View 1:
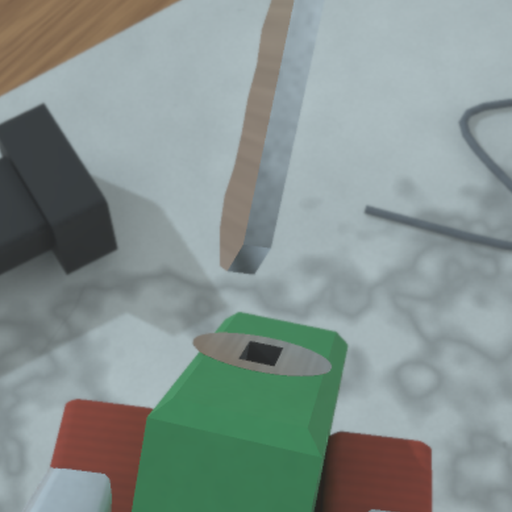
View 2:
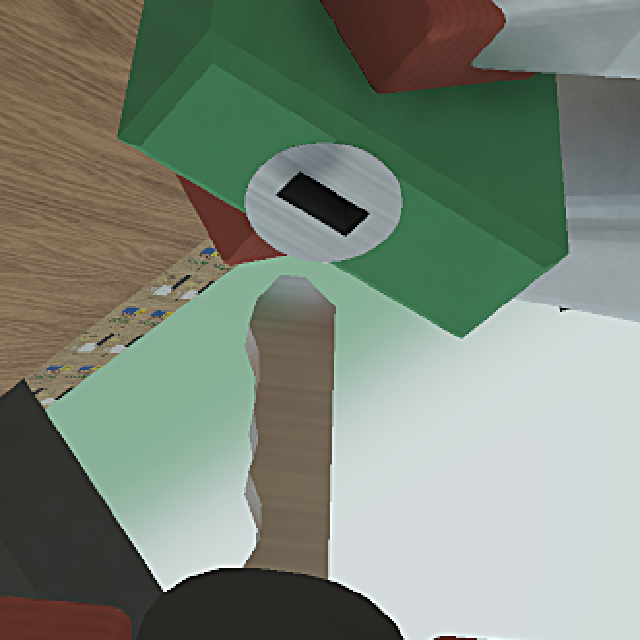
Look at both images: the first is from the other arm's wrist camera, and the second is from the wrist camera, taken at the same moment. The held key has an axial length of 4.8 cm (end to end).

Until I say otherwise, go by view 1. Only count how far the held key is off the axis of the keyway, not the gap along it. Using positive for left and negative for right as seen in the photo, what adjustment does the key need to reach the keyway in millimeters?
-3.5 mm

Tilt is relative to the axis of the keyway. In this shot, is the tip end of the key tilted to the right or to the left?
It's tilted to the left.

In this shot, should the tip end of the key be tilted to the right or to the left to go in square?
It should be tilted to the right.

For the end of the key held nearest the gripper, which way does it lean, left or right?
right
